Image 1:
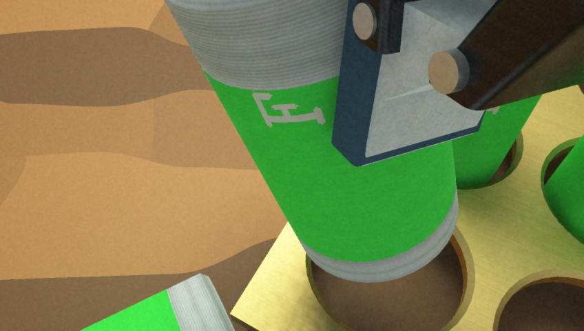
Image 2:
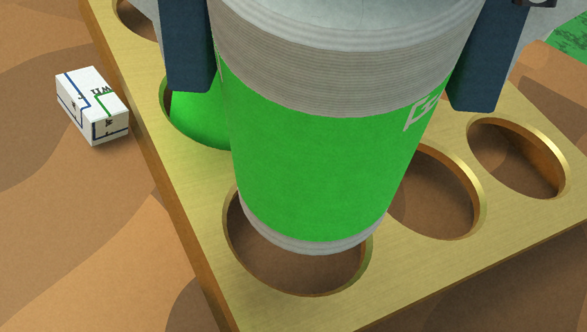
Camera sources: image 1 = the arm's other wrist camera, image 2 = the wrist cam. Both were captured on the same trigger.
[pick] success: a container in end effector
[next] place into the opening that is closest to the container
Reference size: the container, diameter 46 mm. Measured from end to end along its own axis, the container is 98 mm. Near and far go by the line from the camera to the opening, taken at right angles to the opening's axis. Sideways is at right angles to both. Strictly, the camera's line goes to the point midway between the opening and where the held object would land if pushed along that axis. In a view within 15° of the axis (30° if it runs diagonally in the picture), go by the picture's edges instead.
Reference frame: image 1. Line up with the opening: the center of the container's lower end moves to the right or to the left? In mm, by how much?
8.8 mm right
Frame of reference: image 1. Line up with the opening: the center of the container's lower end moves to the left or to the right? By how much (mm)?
8.8 mm right
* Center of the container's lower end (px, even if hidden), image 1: [374, 212]
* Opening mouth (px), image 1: [389, 260]
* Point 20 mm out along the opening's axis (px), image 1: [399, 232]
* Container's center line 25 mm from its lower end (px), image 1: [356, 156]
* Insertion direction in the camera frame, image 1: [0.01, 0.58, 0.82]
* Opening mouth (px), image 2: [299, 223]
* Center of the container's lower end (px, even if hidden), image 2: [313, 185]
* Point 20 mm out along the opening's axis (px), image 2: [317, 191]
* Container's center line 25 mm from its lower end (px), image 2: [319, 141]
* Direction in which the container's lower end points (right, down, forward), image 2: [-0.02, 0.49, 0.87]
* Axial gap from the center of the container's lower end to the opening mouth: 31.9 mm
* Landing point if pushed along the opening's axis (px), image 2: [285, 239]
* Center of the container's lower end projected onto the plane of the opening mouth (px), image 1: [361, 259]
